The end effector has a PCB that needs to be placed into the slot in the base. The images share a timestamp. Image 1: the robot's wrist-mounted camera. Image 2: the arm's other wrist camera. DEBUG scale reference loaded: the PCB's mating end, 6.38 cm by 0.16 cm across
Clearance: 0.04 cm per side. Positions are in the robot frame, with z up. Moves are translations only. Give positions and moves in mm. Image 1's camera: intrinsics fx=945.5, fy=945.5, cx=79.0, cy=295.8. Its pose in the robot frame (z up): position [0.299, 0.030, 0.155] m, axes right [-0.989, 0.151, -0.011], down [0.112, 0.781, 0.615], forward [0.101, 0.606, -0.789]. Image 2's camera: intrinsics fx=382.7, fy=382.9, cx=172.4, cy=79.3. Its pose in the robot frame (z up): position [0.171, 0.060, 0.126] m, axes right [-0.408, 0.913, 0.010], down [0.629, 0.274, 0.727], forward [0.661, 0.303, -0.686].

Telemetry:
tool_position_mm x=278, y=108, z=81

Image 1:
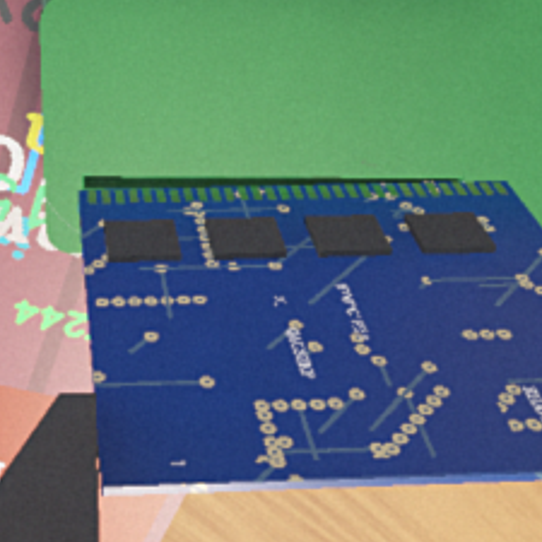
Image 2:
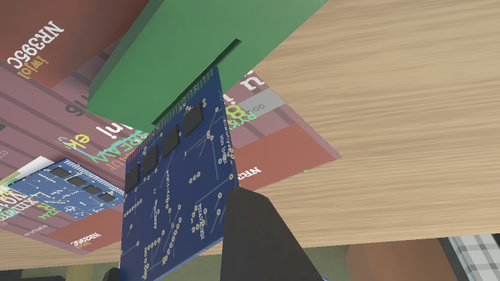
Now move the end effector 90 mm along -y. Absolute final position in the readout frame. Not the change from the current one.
x=278, y=18, z=81
